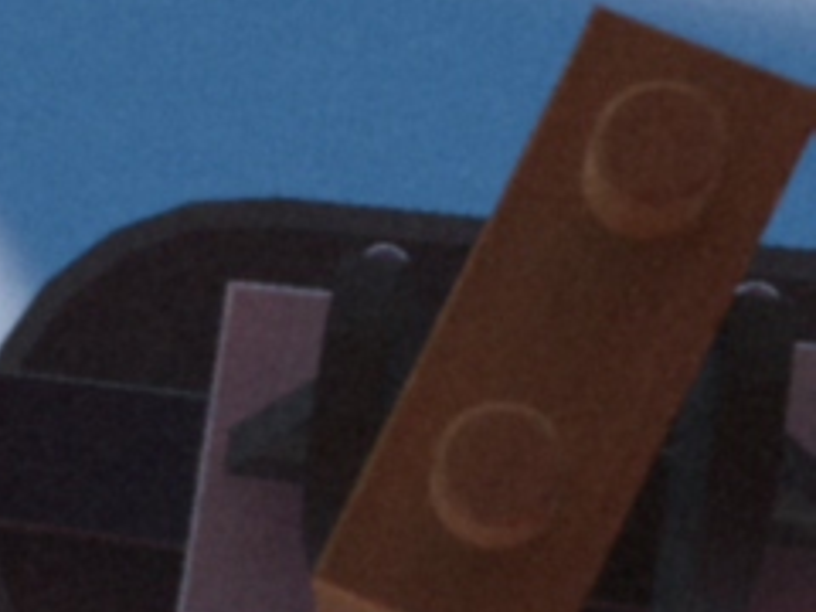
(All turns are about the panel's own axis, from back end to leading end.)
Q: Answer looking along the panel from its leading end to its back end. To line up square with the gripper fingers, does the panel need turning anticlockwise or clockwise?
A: Anticlockwise
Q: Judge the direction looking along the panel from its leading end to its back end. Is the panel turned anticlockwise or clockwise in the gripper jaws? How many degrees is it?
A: Clockwise, 17°
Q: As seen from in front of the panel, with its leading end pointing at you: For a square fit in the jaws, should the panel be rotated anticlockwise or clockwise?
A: Anticlockwise
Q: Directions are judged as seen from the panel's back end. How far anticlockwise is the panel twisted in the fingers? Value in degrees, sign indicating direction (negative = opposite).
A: 17
